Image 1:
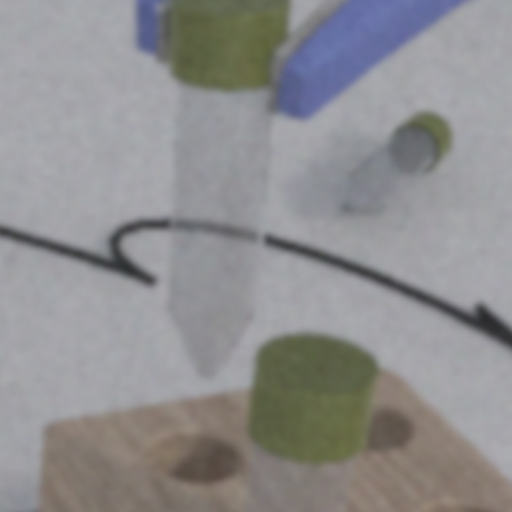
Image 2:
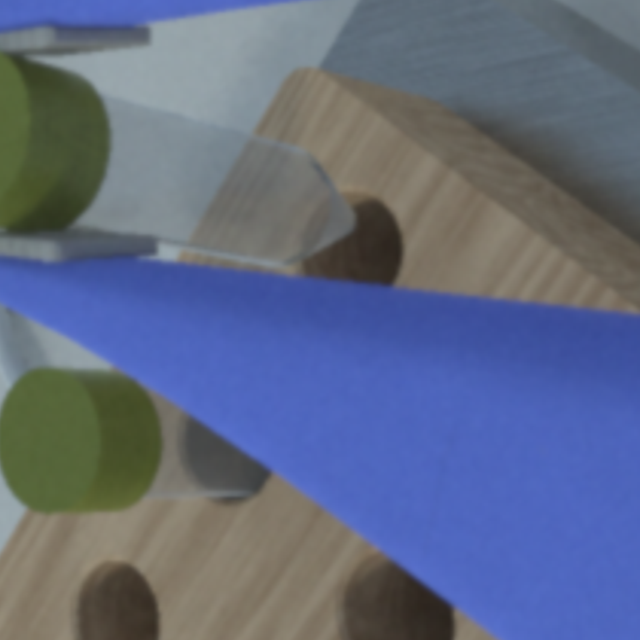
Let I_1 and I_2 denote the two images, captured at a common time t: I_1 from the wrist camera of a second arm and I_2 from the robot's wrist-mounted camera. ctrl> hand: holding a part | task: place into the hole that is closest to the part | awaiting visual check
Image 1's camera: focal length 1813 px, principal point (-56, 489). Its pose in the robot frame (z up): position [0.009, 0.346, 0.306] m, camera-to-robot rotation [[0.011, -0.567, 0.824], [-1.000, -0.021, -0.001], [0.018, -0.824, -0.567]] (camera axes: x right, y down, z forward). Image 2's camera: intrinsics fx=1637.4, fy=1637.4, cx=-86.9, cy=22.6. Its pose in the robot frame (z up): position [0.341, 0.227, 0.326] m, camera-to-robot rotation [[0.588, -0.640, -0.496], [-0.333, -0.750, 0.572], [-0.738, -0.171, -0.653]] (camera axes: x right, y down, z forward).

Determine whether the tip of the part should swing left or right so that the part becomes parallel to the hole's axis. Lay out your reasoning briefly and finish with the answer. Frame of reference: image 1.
Tip at (207, 373)
50 mm back along its center line: (226, 75)
If it were straight, that would be at (242, 77)
The difference has a component of 15.8 px left
At about 6.96 px/mm, that's 15.8 / 6.96 = 2.3 mm
Its back end leans asin(2.3 / 50) = 3° that way, so its tip points right
Answer: left
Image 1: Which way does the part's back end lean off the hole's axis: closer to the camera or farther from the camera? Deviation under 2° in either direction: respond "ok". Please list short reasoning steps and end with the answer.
If it were straight, the part would be seen about 60° from end-on
It's seen about 60° from end-on
Its back end leans 60 - 60 = 0°
Answer: ok
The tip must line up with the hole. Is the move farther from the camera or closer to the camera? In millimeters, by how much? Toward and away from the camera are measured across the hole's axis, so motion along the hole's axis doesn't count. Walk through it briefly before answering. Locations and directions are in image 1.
Image 1: tip at (207, 373), hole at (195, 455)
Image 2: tip at (343, 220), hole at (347, 249)
Let g be the gap along the axis, d the offset away from image 1's camera, and s the offset to the right in image 1
s ≈ 0.5 mm
In image 1 it looks 13.2 mm out along the axis: 0.84 g + 0.54 d = 13.2
In image 2 it looks 0.9 mm out along the axis: 0.55 g - 0.71 d - 0.44 s = 0.9
Solving: g = 11.2 mm, d = 7.1 mm
Answer: closer, 7.1 mm
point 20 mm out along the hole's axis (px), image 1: (208, 347)
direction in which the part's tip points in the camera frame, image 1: [0.03, 0.83, 0.56]
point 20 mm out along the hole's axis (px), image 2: (252, 236)
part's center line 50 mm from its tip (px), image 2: (53, 153)
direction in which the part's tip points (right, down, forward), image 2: [0.74, 0.21, 0.63]
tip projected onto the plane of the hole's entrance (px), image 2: (393, 228)
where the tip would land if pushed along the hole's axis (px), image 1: (201, 432)
